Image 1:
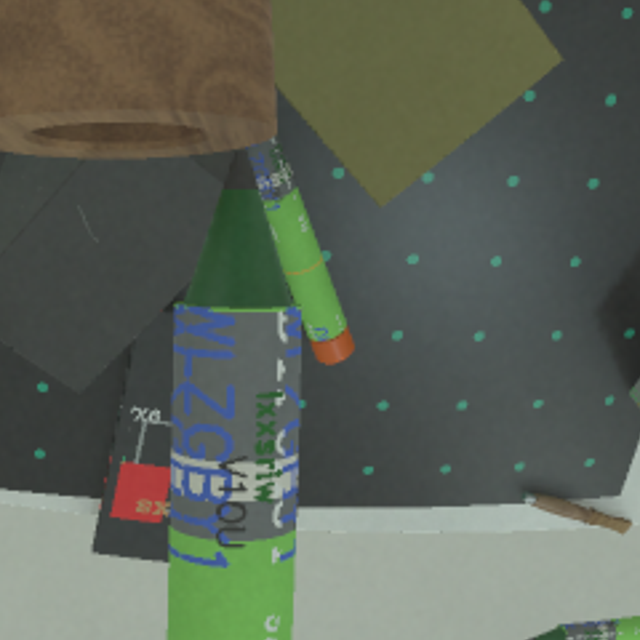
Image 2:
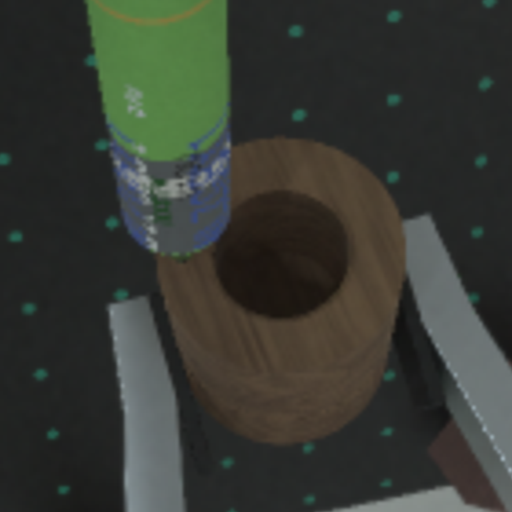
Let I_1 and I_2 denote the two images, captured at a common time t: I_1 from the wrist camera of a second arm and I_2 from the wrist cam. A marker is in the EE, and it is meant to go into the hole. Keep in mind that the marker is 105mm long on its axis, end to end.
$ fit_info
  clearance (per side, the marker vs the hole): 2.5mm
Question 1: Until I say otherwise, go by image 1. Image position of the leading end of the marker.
(241,151)
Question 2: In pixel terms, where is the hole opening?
(117,137)
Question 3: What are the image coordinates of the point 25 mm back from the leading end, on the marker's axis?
(236,385)
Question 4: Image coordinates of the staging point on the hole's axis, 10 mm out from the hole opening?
(118,233)
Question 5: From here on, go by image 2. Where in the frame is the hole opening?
(281,251)
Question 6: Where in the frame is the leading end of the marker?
(181,259)
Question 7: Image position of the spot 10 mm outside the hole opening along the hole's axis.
(280,224)
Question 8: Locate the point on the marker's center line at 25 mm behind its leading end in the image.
(173,172)
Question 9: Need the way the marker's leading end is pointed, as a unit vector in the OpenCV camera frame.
[0.01, 0.61, 0.79]
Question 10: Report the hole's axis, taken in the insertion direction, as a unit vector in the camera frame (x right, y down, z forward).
[0.04, 0.55, 0.83]
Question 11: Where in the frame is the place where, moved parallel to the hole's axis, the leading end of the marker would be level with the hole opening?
(182,263)
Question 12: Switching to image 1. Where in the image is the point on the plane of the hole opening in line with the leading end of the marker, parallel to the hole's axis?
(240,138)
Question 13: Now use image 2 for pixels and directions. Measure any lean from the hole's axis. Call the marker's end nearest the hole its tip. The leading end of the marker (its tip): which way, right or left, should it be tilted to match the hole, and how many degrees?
Right, 2°
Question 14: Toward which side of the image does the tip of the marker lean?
Left
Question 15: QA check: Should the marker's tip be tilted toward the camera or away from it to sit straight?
The tip should be tilted 4° away from the camera.
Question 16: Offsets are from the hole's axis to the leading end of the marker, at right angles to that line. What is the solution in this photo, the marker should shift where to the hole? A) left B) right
B
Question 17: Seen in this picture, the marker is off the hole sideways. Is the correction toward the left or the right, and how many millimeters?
Toward the right, 13 mm
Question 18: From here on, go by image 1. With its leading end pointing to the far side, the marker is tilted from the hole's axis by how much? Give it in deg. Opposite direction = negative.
-4
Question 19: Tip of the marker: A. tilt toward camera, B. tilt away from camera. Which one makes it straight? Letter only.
B
